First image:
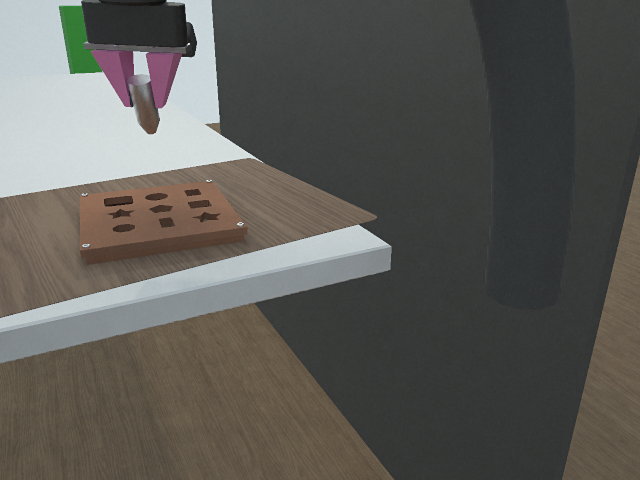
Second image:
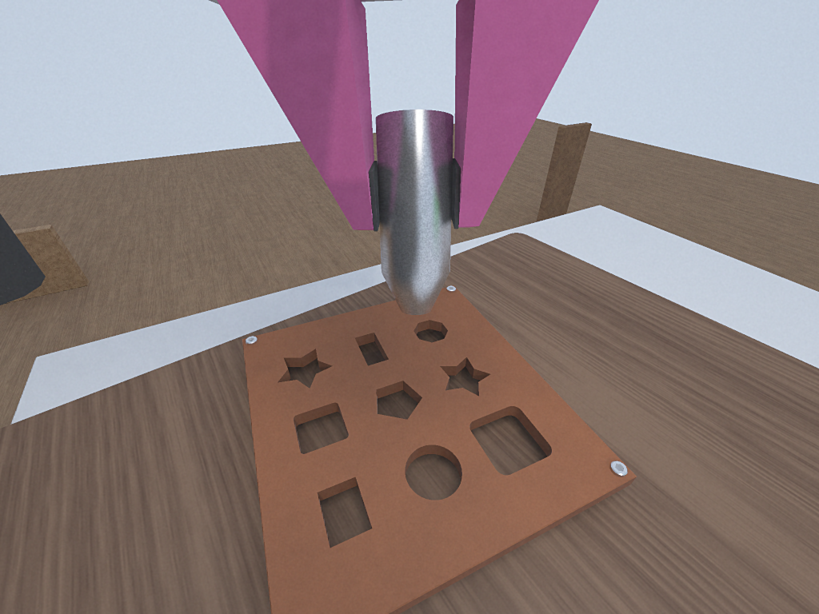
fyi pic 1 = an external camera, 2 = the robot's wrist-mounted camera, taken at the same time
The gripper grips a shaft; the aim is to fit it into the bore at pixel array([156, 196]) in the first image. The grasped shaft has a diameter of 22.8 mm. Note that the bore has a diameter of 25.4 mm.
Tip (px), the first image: x=151, y=131
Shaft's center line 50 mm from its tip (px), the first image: x=141, y=88
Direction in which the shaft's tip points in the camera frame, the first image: [-0.01, 0.73, 0.69]
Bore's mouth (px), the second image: x=433, y=470
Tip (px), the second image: x=416, y=310
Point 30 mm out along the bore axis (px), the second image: x=436, y=431
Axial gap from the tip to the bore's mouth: 78 mm
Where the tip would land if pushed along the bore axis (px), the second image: x=413, y=437
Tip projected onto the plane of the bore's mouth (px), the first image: x=159, y=201
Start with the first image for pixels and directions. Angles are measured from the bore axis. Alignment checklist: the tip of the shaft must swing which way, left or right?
left
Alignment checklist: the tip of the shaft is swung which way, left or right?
right
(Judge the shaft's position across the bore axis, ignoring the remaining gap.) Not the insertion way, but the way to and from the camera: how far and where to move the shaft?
18 mm farther from the camera
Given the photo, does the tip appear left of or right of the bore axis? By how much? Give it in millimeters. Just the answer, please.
Right, 3 mm
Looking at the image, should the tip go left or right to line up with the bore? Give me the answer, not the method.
Left
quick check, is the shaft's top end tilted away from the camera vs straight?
no
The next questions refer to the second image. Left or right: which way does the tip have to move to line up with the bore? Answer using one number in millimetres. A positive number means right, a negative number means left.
10
